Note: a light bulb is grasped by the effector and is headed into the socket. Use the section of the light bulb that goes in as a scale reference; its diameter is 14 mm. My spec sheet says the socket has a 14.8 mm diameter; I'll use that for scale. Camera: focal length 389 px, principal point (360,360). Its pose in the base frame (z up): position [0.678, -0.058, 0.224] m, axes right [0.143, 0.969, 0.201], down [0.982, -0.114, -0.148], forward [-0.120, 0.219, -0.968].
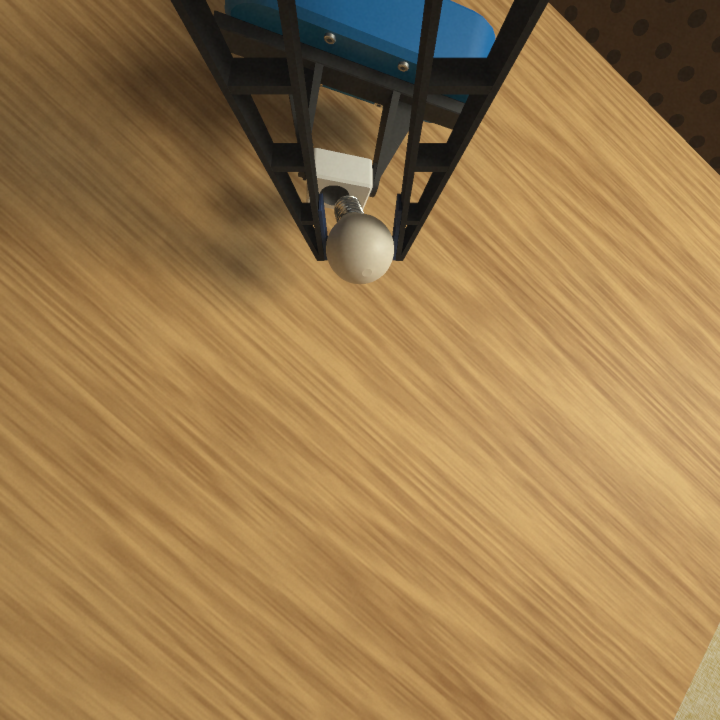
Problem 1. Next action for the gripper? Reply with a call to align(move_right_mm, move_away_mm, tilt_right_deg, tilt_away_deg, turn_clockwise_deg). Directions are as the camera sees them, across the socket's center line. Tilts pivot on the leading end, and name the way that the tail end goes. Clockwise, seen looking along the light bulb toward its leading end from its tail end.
align(-6.3, -0.1, -10, 19, 0)
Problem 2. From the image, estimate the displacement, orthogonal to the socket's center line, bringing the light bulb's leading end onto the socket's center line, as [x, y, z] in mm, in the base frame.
[-1.0, -6.2, -0.8]
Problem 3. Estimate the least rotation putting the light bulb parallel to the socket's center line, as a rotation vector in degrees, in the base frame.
[4, 19, -8]
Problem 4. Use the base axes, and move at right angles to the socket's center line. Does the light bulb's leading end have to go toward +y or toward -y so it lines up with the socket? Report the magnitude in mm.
-y, 6.2 mm
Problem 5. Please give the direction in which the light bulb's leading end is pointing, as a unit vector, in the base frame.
[-0.89, 0.02, -0.46]
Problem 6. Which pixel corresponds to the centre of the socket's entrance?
(334,195)
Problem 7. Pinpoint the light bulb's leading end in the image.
(347,207)
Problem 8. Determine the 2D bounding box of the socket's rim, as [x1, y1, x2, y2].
[319, 185, 349, 205]
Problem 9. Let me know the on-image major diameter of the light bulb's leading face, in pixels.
27 px
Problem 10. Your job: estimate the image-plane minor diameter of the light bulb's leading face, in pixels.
24 px
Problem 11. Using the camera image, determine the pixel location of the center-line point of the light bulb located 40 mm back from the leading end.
(363,262)
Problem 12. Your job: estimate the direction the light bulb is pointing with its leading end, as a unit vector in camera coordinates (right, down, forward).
[-0.20, -0.81, 0.55]
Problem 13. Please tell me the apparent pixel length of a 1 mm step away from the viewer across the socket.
1.4
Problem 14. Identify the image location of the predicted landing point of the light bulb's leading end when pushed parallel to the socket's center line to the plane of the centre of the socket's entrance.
(347,196)
